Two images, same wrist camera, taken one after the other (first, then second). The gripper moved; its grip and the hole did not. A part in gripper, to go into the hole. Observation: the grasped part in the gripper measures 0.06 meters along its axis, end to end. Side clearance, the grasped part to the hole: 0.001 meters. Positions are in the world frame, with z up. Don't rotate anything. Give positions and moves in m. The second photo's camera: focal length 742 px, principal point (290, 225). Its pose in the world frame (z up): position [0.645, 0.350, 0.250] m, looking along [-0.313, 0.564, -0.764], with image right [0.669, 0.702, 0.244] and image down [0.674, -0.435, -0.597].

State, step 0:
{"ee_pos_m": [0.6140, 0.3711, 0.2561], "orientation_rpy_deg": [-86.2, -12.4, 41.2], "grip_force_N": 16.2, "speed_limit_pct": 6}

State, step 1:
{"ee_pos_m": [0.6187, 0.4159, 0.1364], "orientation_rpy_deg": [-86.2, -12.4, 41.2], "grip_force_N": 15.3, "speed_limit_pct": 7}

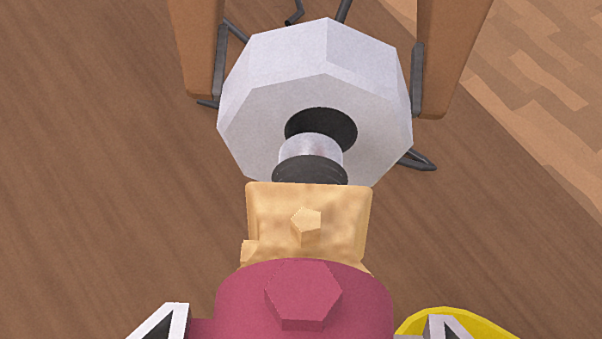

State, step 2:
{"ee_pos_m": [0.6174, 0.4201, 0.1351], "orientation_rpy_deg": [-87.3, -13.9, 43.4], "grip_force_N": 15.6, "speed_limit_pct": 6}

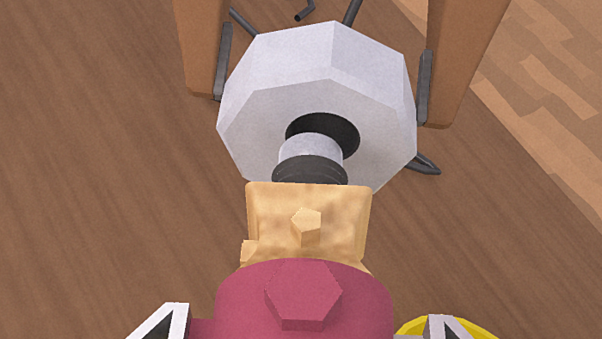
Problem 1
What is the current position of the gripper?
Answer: [0.6174, 0.4201, 0.1351]
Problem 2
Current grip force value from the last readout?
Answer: 15.6 N
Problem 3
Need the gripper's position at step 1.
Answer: [0.6187, 0.4159, 0.1364]
